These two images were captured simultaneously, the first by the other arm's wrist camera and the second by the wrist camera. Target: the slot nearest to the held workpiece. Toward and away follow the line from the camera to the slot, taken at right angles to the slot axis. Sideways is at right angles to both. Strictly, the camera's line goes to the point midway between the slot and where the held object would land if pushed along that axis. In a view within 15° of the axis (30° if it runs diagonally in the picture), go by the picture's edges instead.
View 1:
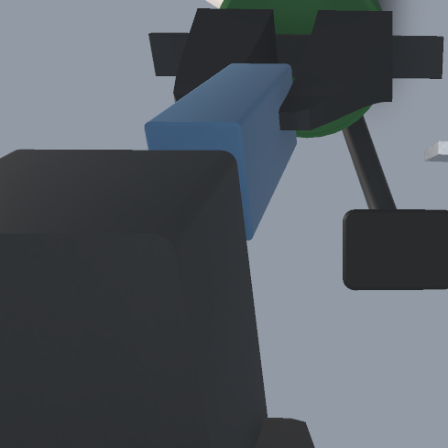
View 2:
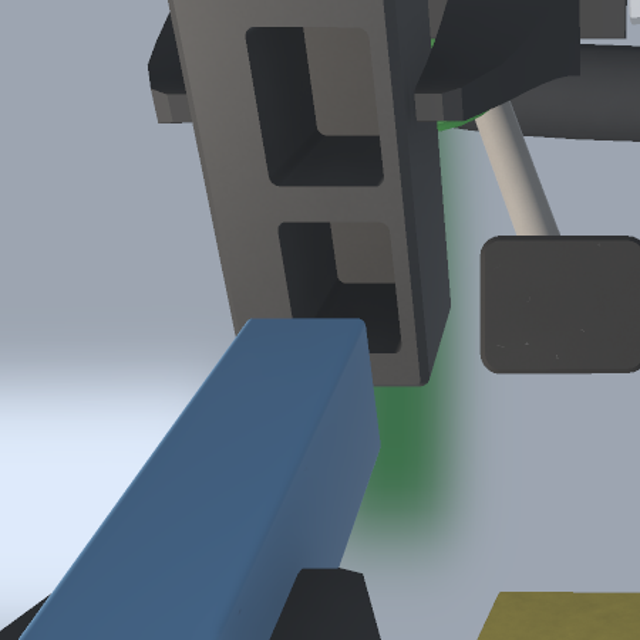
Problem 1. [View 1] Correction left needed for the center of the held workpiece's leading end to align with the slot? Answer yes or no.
no

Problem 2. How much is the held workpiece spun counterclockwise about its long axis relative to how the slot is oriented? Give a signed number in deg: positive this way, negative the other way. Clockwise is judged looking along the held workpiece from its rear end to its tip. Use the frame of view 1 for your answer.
0.0

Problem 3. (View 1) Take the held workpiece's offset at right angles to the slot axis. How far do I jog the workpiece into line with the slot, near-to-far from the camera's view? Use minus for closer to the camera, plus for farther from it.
+5.5 mm

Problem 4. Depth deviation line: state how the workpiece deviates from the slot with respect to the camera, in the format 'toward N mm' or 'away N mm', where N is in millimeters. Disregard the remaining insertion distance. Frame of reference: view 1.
toward 5.5 mm
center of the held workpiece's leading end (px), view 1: (200, 185)
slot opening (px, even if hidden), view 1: (171, 265)
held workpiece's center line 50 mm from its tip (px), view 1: (253, 119)
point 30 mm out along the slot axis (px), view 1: (217, 198)
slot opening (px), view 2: (341, 290)
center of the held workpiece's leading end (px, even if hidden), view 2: (317, 385)
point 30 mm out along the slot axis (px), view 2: (290, 382)
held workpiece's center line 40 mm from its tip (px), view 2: (224, 568)
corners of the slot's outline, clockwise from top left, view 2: (276, 221), (388, 222), (402, 353), (298, 353)
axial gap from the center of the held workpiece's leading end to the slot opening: 19.9 mm
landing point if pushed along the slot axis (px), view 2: (347, 325)
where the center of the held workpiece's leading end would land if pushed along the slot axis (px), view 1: (165, 228)

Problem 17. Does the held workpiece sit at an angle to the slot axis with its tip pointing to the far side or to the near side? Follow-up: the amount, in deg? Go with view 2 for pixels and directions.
0.0°
